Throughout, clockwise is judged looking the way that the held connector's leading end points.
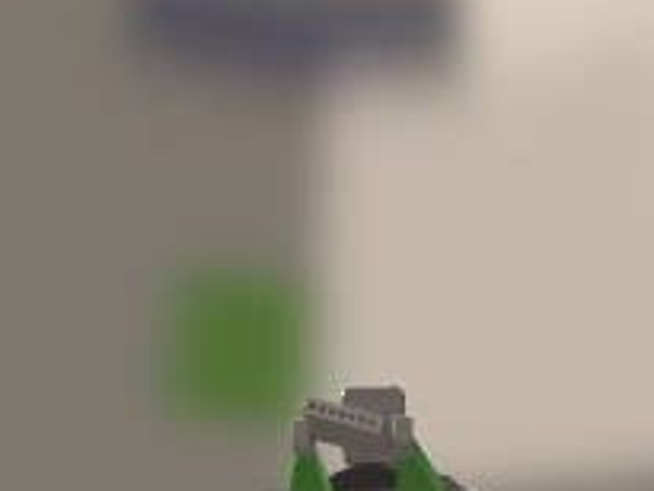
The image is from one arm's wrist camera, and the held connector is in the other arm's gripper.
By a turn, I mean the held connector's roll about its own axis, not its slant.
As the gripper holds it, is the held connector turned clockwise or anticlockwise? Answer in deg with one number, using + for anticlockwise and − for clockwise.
+19.6
